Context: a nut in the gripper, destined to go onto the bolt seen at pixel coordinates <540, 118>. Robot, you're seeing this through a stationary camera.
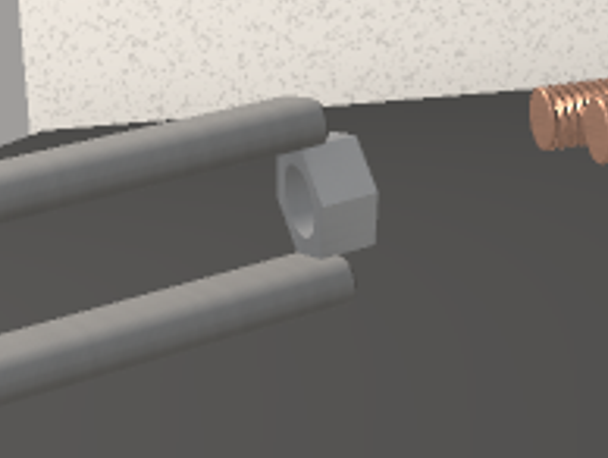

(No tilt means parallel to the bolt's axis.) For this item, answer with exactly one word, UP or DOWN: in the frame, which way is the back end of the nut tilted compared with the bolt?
DOWN
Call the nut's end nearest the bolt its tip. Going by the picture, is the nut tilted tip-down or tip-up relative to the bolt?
tip-up
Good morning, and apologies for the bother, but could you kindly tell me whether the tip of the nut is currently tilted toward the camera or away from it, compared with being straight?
Away
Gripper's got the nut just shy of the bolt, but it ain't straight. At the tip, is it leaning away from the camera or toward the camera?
Away
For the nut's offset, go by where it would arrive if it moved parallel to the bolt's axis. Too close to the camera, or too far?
Too far.
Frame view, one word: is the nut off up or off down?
down
